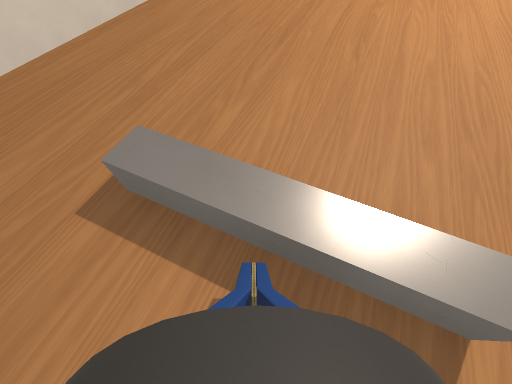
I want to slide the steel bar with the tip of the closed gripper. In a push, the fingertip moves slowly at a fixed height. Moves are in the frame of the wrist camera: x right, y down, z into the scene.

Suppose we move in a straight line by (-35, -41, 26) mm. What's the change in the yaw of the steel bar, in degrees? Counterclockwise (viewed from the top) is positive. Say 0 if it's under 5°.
-9

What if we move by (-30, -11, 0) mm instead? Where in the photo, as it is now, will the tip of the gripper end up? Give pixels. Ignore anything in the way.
(189, 260)

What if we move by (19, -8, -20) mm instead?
(303, 287)

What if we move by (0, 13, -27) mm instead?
(253, 353)

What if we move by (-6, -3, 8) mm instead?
(241, 271)
